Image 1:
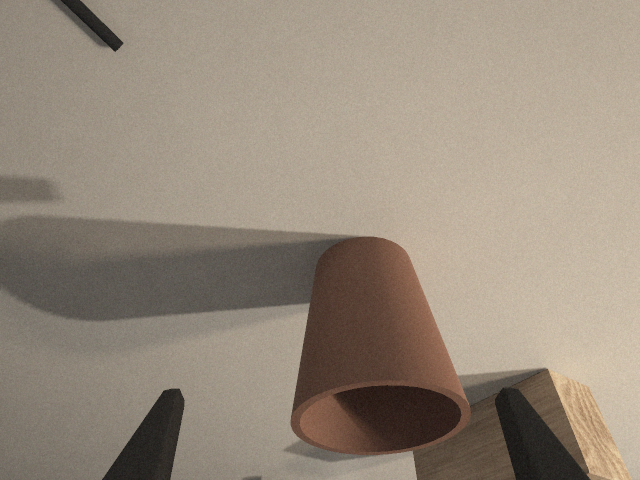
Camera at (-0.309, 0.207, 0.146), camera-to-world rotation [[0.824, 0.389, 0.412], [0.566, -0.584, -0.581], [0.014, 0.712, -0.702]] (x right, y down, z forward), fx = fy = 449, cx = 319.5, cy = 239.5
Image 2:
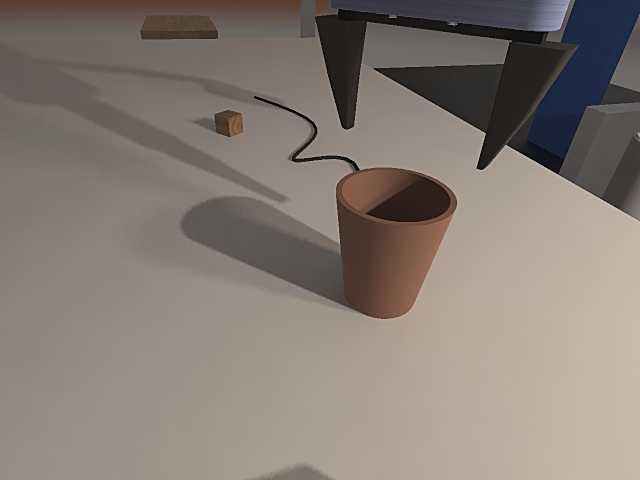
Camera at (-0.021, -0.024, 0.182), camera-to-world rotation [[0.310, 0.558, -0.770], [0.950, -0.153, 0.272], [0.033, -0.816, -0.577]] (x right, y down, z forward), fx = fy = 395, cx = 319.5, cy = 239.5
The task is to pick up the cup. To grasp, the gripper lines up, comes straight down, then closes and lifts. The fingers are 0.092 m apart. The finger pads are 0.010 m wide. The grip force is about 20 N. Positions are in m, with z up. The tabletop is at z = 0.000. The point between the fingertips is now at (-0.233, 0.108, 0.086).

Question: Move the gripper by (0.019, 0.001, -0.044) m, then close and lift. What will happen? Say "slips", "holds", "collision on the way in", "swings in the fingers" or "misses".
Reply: slips
